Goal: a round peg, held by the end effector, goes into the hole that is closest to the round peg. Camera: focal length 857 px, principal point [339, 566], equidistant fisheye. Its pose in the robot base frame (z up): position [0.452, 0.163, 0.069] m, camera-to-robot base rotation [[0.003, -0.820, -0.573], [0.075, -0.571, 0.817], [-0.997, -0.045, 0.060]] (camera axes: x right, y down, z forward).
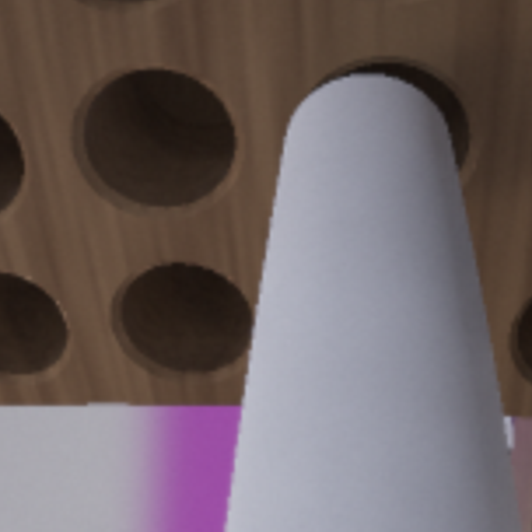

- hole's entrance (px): [388, 141]
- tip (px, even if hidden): [367, 145]
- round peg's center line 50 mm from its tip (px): [370, 286]
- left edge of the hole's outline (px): [305, 134]
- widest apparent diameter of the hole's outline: 165 px
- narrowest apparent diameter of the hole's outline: 144 px
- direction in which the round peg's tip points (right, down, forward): [0.02, -0.80, 0.60]
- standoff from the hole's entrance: 2.6 mm
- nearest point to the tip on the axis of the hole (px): [387, 146]
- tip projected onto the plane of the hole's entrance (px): [368, 140]

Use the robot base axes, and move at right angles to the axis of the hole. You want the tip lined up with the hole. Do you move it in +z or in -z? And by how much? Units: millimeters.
-z, 3.8 mm

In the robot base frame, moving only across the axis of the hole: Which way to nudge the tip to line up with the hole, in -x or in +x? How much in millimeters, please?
-x, 0.1 mm

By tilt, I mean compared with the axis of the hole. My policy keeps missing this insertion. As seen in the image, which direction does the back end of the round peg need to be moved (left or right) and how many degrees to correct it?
Left, 3 degrees

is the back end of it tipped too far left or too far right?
right

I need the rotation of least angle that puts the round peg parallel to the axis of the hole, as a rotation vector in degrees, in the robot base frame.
[-3, 1, 1]

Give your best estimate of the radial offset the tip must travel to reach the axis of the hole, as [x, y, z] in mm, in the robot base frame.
[-0.1, 0.0, -3.8]

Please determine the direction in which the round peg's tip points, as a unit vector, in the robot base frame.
[0.31, 0.95, 0.05]
